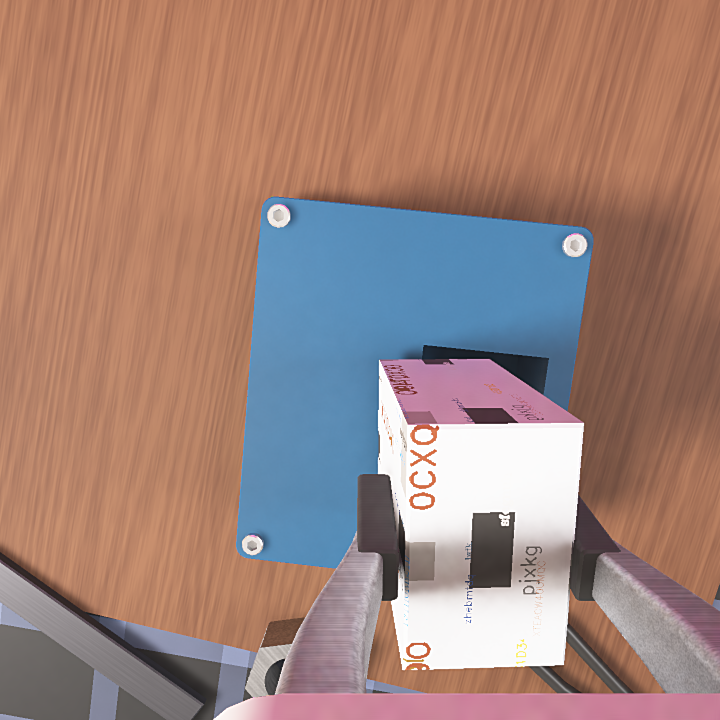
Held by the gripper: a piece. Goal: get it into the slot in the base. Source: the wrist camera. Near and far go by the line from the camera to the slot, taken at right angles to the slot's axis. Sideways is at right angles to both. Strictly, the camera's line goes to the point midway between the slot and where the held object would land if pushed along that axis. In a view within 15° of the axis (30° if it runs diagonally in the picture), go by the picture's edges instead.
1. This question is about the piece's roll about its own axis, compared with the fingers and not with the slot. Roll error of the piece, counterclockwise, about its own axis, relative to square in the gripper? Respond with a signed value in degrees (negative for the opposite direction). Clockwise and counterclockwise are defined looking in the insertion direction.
0

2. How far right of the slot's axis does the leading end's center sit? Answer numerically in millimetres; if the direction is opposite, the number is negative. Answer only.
-11.3

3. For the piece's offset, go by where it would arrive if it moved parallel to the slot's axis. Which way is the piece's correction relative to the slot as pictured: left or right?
Right

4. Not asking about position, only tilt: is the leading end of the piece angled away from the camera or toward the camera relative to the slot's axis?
toward

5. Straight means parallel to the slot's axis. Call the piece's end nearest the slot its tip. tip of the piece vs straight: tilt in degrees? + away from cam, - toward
-5°

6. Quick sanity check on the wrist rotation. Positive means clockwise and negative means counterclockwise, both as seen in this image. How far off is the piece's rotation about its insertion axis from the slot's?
-6°

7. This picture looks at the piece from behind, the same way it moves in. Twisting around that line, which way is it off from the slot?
Counterclockwise.

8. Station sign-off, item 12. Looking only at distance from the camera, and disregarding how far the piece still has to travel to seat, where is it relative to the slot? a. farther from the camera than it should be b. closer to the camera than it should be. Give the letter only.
b

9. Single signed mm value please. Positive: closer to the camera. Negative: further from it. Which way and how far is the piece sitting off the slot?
6.2

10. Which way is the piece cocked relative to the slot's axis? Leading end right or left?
left

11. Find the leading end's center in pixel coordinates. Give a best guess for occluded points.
(431, 440)

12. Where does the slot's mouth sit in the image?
(474, 441)

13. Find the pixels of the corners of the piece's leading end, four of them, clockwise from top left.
(381, 361), (486, 360), (478, 515), (379, 517)

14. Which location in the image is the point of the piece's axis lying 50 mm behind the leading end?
(474, 521)

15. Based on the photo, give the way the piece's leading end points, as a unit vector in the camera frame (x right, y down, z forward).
[-0.05, -0.19, 0.98]

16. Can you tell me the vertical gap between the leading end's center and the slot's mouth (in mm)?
3.0 mm

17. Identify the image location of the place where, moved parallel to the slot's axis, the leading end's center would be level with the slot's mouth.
(430, 438)

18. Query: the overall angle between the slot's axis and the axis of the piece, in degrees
6°
